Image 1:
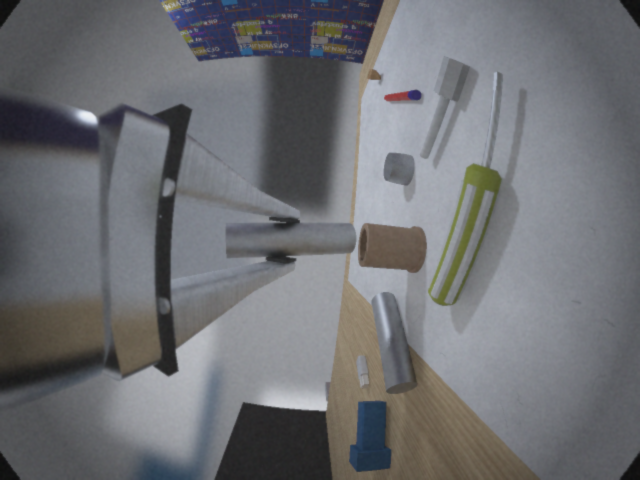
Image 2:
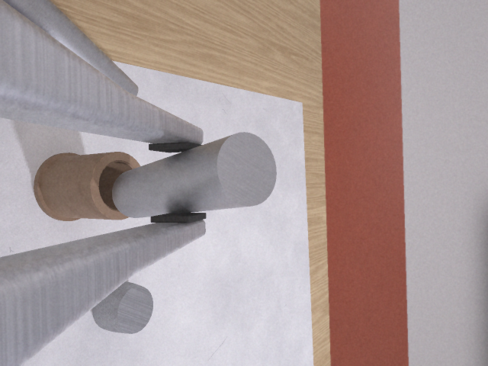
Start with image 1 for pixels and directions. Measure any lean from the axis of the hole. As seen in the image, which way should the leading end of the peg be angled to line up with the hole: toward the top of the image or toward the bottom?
bottom

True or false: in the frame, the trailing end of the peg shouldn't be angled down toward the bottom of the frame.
True

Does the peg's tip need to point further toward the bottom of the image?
Yes

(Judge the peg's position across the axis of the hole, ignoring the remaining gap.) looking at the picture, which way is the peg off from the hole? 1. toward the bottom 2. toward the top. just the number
2

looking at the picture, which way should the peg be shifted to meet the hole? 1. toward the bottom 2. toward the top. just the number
1

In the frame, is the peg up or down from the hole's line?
It's up from the line in the frame.

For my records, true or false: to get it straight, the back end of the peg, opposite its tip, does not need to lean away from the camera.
False

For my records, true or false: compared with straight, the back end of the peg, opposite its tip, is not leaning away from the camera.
True

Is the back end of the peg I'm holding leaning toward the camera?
Yes.
